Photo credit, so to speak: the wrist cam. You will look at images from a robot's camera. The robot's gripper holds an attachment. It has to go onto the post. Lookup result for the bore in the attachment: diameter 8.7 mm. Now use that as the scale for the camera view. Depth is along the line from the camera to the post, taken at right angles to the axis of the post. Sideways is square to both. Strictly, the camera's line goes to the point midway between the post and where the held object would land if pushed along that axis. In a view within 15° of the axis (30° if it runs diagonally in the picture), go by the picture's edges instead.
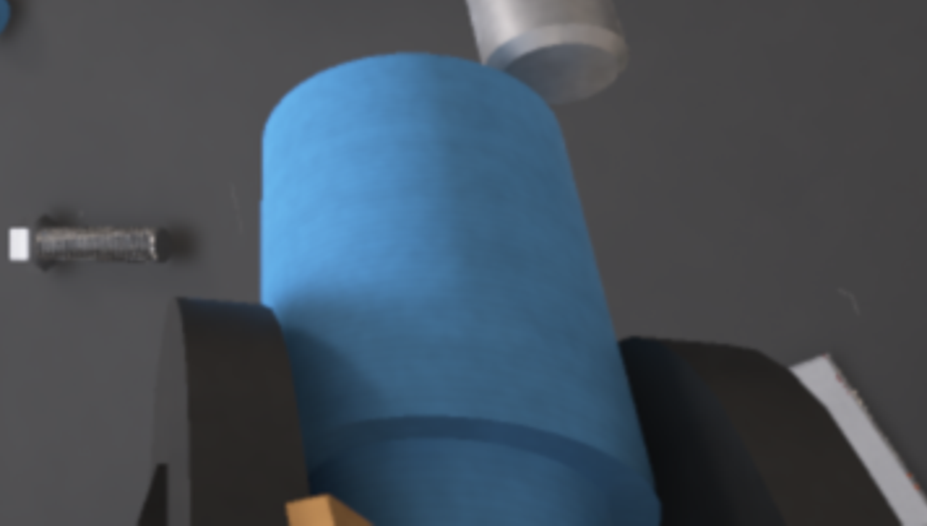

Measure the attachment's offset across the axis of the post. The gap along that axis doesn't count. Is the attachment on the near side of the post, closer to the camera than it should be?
No
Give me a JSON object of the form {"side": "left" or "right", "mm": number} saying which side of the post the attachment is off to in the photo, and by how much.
{"side": "left", "mm": 10.0}
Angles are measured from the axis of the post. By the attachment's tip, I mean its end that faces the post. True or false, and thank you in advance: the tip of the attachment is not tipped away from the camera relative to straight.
False
